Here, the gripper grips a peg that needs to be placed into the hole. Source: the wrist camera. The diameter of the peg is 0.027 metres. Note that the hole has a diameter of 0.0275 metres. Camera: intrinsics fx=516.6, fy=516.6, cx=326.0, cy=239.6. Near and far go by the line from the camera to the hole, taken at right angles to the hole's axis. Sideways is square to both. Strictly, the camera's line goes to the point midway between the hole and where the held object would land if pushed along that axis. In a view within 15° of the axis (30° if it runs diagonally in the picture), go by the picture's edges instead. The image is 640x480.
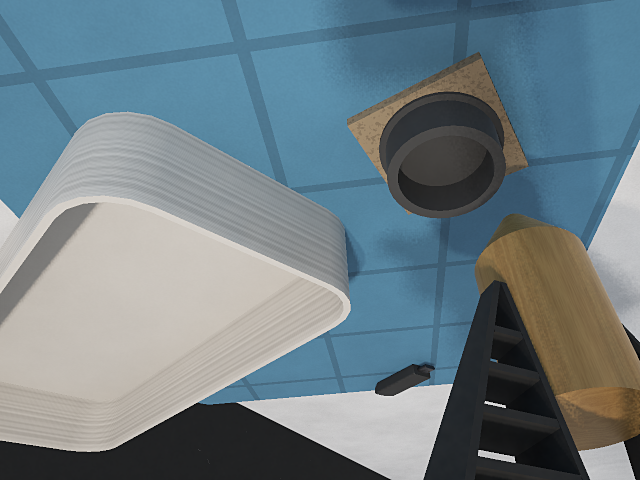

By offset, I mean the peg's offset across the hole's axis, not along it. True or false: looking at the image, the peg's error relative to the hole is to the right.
True
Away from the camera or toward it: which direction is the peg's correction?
Toward the camera.
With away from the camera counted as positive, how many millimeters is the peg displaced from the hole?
10.7 mm
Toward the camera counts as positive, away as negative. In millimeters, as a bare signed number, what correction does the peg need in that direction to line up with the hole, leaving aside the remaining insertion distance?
10.7
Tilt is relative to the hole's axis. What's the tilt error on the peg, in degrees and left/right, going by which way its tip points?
2° left
